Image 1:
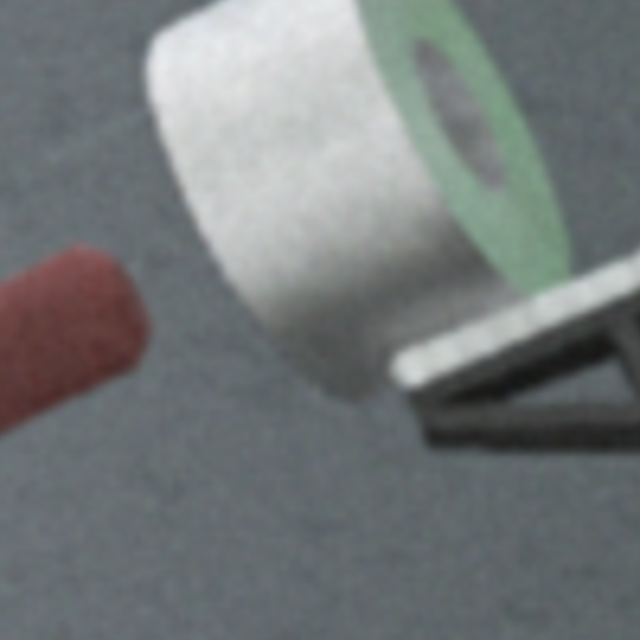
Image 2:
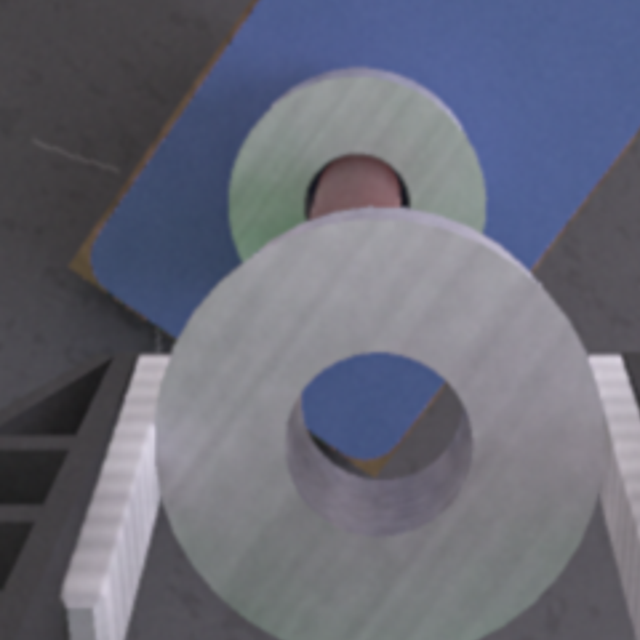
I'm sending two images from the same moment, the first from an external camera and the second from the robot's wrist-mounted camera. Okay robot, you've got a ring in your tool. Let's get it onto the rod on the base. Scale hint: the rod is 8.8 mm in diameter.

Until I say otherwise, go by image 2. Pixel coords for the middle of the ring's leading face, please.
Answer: (382, 401)
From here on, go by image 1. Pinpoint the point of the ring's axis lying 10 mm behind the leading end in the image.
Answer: (400, 146)
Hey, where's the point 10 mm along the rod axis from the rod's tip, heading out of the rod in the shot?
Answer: (276, 223)
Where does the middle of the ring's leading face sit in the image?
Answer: (260, 218)
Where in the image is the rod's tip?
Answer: (131, 294)
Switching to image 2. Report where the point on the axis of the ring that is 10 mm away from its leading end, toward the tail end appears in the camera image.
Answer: (379, 431)
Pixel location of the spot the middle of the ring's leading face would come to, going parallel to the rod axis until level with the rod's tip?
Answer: (382, 369)
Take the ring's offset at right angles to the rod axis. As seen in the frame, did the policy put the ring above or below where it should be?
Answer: Below
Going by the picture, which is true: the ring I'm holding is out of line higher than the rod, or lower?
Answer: lower
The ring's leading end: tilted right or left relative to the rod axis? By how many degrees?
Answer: right, 1°
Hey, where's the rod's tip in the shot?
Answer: (347, 301)
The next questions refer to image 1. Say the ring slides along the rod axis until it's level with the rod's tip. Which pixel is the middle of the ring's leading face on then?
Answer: (142, 276)
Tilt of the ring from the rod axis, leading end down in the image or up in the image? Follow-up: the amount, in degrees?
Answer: down, 1°
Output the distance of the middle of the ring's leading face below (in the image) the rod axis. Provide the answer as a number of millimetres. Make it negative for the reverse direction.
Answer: -0.7
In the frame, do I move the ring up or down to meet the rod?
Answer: down
